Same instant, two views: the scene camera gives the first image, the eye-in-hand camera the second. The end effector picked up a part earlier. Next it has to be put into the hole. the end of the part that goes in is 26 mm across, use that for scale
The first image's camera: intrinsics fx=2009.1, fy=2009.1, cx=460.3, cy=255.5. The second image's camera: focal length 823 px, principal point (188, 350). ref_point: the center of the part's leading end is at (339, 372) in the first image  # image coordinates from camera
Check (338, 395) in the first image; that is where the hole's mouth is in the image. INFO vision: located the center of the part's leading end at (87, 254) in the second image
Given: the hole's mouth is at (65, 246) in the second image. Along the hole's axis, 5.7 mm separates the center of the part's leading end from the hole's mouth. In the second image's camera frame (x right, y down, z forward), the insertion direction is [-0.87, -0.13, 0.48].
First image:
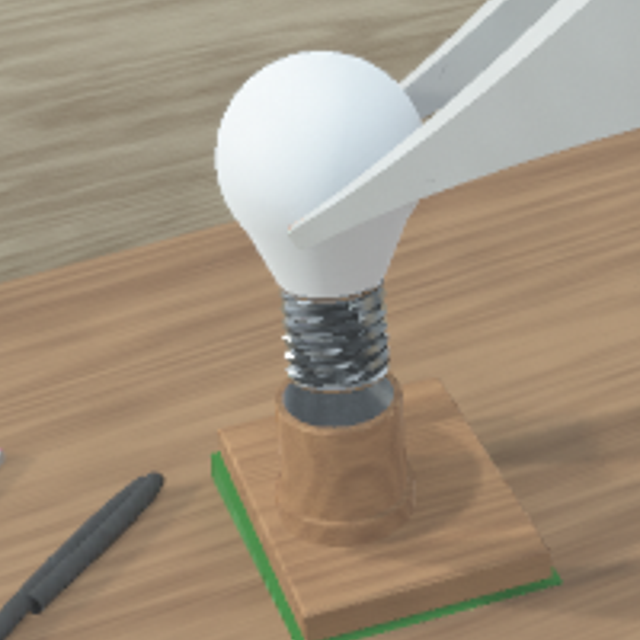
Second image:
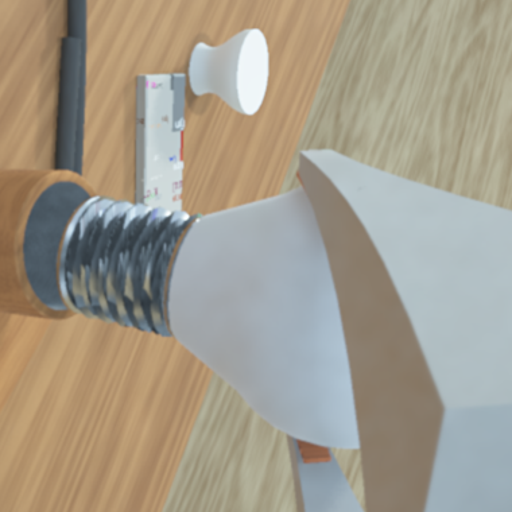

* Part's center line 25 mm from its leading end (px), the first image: (331, 279)
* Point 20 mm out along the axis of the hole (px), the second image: (144, 252)
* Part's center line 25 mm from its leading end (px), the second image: (194, 279)
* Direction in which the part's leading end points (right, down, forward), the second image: [-0.90, -0.24, 0.38]
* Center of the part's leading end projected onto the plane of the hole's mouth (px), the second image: (66, 253)
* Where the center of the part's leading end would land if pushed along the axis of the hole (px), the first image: (340, 391)

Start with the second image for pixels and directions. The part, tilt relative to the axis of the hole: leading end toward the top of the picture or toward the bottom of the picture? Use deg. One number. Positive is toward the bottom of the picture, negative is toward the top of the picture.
-7

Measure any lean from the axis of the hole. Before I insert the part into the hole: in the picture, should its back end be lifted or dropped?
Lifted

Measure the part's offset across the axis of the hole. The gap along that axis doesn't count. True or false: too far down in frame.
True

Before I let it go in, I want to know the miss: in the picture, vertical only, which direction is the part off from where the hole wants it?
Down

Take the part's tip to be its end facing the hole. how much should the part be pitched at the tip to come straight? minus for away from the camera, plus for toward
-5°
